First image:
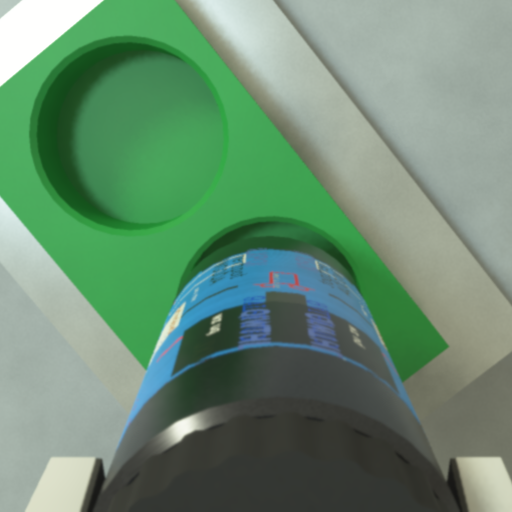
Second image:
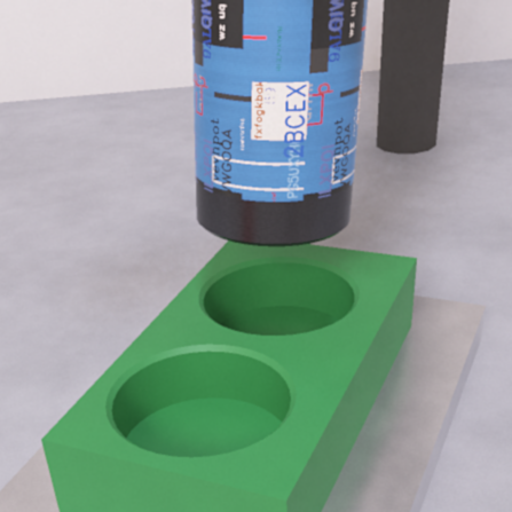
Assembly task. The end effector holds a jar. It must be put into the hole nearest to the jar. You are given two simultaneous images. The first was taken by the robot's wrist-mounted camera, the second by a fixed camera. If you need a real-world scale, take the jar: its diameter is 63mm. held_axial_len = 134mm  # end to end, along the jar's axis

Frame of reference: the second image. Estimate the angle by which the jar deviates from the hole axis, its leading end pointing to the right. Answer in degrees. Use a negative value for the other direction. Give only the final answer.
-3

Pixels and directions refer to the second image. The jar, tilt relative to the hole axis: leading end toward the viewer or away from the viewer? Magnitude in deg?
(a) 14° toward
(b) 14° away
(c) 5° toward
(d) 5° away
c

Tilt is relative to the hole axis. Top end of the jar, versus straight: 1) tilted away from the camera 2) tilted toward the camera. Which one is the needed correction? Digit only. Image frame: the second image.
2

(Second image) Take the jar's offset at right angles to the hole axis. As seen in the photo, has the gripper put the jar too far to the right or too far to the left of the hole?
It has put it too far to the left.
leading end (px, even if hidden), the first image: (269, 332)
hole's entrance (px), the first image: (272, 313)
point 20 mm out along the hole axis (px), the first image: (270, 326)
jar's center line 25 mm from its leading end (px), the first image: (270, 361)
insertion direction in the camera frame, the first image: [0.00, -0.10, 0.99]
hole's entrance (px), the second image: (278, 293)
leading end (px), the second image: (272, 220)
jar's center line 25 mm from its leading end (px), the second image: (274, 159)
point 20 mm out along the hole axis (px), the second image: (277, 251)
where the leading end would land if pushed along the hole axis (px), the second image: (275, 294)
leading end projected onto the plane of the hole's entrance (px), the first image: (272, 308)
